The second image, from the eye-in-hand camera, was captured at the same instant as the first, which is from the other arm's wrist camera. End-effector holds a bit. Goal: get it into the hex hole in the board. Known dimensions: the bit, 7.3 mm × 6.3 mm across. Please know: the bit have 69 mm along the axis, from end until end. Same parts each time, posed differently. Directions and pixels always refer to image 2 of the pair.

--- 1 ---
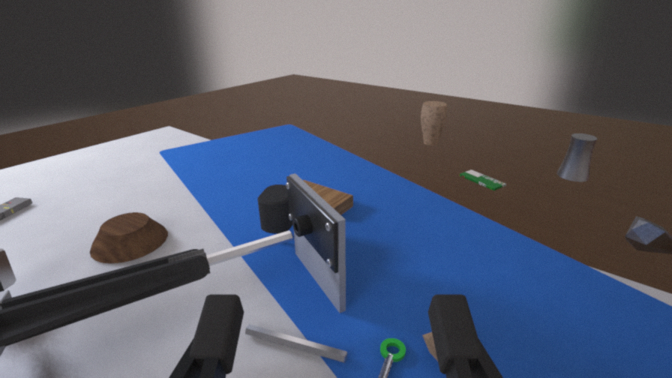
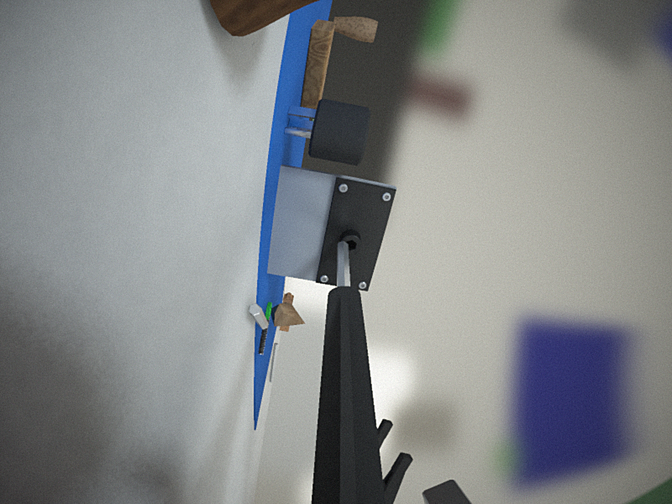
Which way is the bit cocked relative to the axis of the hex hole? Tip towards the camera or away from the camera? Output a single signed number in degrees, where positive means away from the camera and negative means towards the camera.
-0.6

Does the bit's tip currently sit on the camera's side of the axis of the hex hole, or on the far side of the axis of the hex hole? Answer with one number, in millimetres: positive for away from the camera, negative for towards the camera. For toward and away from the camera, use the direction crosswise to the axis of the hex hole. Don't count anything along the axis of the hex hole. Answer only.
-2.1

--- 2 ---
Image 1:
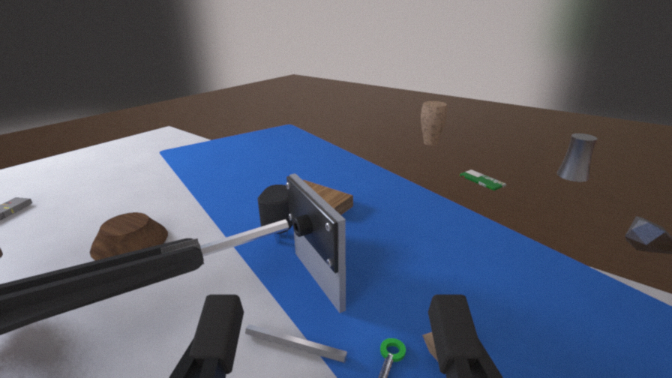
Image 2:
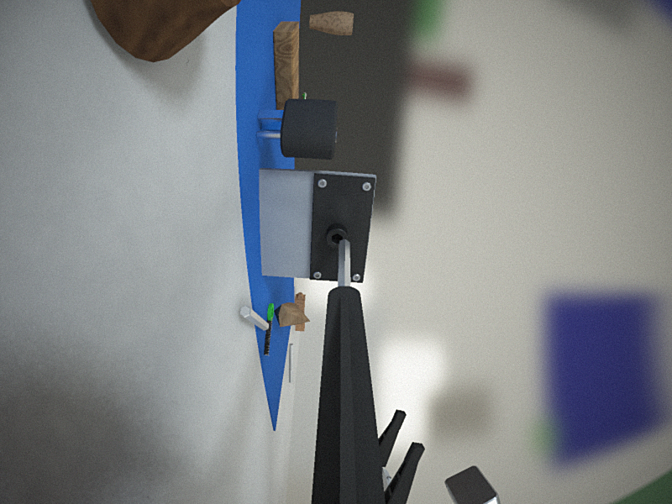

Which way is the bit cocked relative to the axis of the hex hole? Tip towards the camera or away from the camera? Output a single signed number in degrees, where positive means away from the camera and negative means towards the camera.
-1.2

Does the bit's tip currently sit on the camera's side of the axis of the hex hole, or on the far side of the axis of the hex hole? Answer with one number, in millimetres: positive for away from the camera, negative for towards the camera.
0.3
